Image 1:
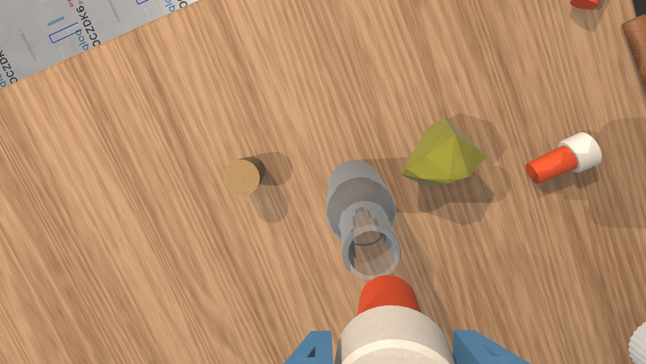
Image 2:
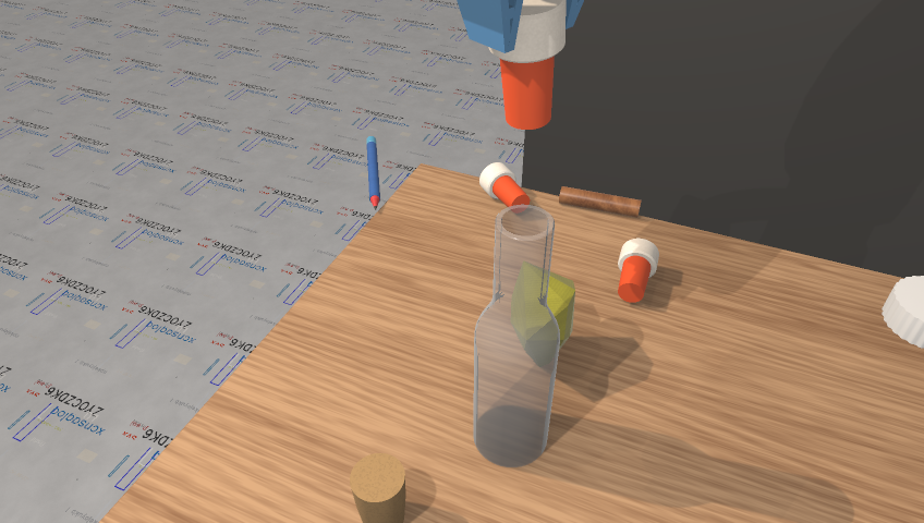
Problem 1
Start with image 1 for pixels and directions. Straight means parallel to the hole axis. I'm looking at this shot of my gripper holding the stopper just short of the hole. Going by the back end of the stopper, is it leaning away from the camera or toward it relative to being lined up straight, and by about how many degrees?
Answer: Toward the camera, 3°

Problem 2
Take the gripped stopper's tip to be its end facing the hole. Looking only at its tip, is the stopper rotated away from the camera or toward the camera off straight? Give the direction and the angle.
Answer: Away from the camera, 3°

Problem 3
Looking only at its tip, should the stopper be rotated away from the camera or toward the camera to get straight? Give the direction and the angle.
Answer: Toward the camera, 3°

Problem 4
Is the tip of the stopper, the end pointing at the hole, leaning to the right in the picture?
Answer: Yes

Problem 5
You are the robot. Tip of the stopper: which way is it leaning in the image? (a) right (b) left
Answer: a

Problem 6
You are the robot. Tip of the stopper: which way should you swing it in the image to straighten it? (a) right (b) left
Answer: b

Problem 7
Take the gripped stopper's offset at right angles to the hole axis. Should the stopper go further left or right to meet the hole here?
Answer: left

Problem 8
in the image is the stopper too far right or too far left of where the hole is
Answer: too far right

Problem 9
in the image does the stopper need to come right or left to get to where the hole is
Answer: left

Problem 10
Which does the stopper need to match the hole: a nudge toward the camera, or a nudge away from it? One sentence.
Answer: It needs a nudge away from the camera.

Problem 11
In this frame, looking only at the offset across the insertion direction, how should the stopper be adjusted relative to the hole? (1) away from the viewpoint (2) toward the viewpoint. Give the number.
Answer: 1

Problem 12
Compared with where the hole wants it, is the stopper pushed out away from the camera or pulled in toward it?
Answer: Pulled in
